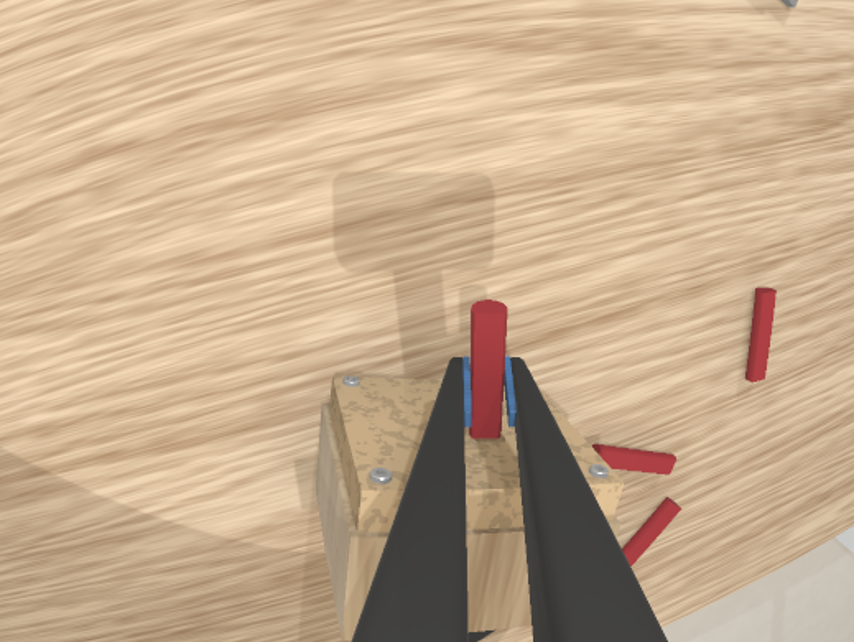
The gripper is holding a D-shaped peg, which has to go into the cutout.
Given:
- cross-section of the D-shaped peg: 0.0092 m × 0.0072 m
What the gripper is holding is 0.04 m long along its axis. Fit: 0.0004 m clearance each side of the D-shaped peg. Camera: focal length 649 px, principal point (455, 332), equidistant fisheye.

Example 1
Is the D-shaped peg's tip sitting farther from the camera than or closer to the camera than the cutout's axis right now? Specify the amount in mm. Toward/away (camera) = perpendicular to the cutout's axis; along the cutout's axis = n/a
0.2 mm closer
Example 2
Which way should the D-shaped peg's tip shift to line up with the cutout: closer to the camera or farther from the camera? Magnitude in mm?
0.2 mm farther
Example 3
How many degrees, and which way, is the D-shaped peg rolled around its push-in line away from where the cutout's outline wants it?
15° clockwise.
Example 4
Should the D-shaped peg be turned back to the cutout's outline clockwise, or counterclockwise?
counterclockwise
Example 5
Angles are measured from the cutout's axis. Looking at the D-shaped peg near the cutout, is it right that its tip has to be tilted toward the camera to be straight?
Yes
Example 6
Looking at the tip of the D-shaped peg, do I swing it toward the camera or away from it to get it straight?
Toward
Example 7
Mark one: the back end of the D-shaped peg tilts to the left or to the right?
left
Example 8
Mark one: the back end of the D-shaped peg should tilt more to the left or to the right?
right
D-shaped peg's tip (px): (485, 432)
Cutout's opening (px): (488, 437)
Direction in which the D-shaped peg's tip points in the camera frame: [0.00, 0.85, 0.52]
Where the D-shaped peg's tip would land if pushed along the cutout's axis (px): (484, 436)
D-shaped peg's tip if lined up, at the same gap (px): (489, 433)
